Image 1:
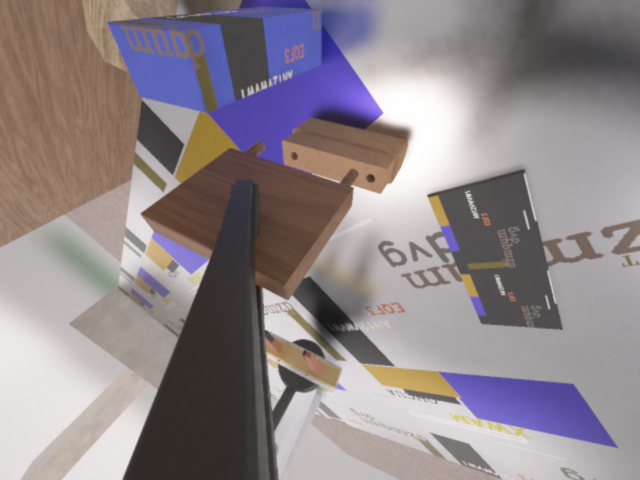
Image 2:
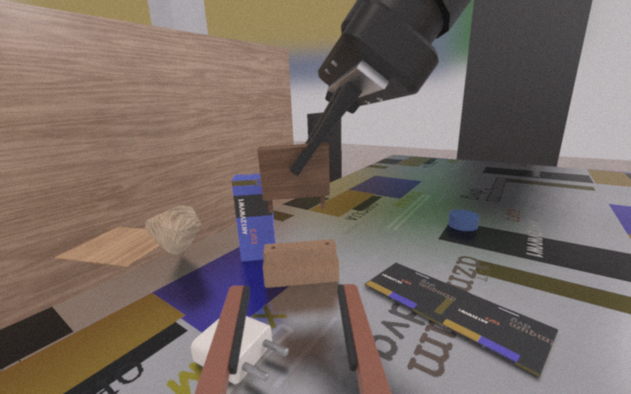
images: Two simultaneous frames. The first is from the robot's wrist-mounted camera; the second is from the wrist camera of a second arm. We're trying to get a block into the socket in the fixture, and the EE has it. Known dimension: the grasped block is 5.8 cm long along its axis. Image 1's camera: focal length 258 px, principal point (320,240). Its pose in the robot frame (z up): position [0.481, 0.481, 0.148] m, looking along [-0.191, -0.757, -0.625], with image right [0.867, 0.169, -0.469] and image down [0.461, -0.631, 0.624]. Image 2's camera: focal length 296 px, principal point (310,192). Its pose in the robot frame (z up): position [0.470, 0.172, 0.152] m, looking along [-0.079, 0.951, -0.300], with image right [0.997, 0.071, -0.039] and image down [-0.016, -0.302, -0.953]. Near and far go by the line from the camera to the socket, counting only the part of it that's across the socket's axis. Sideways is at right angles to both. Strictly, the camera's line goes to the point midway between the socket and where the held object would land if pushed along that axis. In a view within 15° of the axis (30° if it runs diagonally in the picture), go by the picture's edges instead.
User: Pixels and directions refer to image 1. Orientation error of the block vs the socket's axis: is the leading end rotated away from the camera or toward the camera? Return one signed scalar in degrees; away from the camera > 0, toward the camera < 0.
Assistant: -5
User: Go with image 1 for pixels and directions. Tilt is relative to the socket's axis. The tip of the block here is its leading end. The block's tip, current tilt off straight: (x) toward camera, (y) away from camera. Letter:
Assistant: x
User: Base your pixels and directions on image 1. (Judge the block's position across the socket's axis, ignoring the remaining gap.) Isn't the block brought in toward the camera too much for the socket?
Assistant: Yes
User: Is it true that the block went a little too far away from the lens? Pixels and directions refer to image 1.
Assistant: No
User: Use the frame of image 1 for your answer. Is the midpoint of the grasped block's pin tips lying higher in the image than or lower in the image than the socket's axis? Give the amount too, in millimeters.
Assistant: 11.1 mm higher
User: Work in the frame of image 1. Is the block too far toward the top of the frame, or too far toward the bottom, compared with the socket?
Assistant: Too far toward the top
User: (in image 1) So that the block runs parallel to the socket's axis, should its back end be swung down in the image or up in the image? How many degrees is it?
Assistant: 3° up
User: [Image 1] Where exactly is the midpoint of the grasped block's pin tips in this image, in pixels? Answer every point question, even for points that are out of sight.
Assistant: (305,157)
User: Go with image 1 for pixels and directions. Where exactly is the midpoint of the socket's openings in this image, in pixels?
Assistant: (330,166)
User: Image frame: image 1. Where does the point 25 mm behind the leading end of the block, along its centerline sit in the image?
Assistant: (271,191)
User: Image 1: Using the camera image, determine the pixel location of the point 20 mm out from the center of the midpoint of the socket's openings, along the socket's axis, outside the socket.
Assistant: (312,184)
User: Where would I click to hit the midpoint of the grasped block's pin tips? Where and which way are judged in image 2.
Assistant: (297,209)
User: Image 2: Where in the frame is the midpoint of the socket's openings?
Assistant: (300,245)
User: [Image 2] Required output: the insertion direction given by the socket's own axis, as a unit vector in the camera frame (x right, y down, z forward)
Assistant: [0.04, 0.95, 0.30]
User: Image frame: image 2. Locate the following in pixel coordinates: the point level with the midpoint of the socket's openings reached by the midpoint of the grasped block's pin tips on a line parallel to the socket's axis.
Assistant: (298,236)
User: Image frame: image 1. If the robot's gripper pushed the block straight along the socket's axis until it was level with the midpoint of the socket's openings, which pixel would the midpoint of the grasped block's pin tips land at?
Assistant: (331,135)
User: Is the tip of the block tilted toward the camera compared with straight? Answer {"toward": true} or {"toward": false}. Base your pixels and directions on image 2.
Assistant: {"toward": false}
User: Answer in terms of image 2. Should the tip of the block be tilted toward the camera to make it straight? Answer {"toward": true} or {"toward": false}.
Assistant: {"toward": true}
